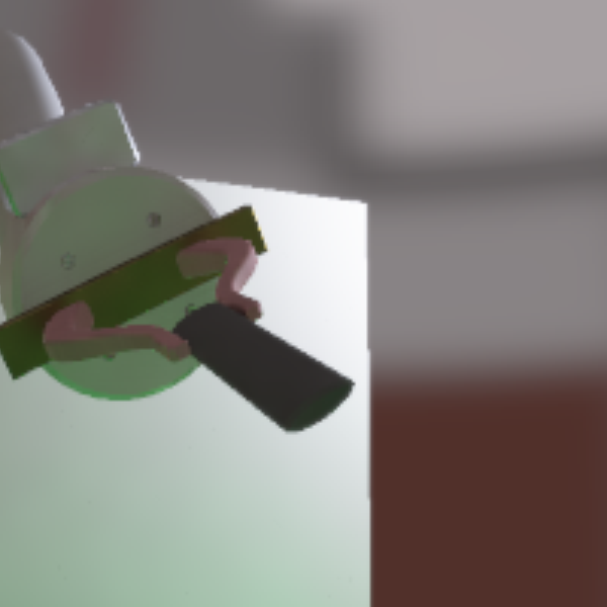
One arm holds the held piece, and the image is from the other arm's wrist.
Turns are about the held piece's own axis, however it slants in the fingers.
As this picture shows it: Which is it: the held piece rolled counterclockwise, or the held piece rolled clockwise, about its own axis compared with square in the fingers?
counterclockwise

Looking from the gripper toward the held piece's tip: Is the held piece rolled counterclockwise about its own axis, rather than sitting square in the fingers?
no
